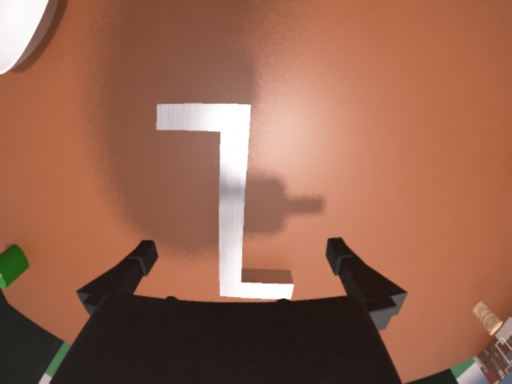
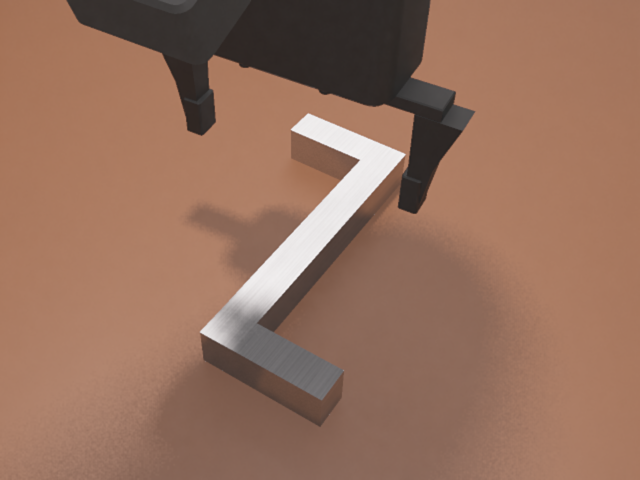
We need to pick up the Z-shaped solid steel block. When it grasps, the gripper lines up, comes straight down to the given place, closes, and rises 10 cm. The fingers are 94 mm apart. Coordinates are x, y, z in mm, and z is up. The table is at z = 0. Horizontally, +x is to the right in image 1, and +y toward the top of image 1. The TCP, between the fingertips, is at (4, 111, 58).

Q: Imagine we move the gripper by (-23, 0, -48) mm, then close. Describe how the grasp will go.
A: It's held firmly, and lifts cleanly.
